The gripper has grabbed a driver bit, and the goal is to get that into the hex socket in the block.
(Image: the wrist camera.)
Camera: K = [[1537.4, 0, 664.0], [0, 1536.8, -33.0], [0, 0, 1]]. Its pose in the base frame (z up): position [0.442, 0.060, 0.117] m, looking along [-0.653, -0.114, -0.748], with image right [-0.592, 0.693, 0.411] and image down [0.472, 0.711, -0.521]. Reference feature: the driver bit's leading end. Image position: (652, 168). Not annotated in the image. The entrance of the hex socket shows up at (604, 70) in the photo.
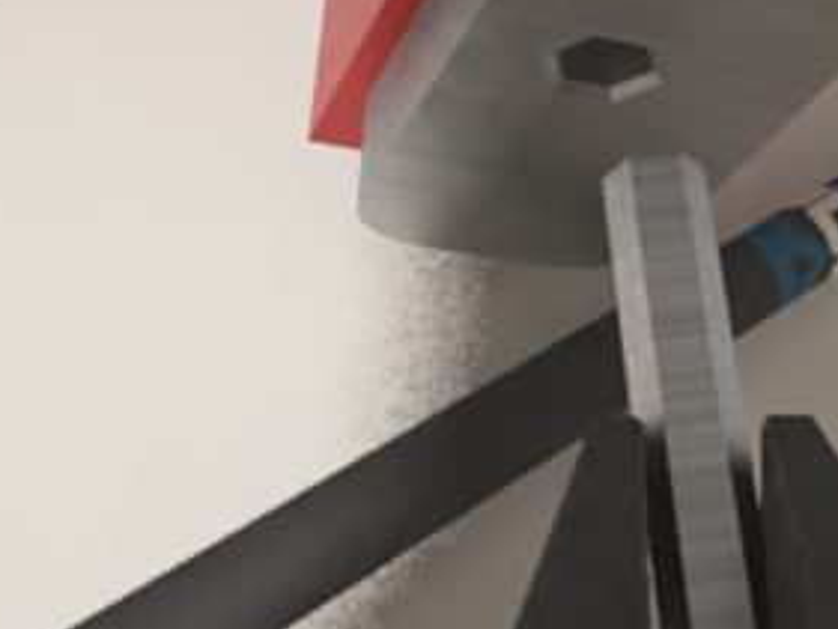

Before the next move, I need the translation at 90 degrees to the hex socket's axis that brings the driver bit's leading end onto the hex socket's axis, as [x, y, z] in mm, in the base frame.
[2.0, -2.2, -0.9]

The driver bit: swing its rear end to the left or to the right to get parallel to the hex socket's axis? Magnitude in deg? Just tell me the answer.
7° left

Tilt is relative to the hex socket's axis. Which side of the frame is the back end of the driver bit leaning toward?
Right

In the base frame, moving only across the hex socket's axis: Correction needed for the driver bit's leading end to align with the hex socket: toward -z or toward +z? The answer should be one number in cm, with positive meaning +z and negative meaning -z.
-0.09

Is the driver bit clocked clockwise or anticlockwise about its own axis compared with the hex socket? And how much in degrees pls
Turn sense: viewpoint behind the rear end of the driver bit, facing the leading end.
23° anticlockwise

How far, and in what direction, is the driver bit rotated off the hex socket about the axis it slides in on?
23 degrees counterclockwise

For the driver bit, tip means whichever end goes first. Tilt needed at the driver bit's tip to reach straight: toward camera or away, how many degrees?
Away, 2°

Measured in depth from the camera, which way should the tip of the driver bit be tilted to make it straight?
Away from the camera

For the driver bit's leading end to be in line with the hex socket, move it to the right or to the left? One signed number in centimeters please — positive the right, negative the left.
-0.31

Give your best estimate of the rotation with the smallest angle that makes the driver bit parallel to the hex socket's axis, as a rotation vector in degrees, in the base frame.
[0, 0, -7]

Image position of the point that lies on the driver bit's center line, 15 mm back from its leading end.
(686, 398)

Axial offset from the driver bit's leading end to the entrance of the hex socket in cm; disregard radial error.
0.72 cm

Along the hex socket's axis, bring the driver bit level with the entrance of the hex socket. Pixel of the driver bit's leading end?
(650, 72)
